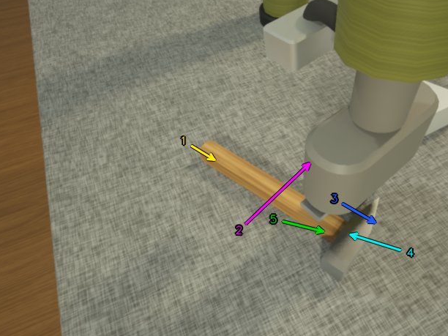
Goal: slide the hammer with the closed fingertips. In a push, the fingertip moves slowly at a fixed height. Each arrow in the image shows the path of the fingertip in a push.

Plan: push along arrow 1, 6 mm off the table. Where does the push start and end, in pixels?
From (191, 146) to (214, 159)

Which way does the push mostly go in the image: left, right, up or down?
right

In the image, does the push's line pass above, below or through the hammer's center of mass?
Through it

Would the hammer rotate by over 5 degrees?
No
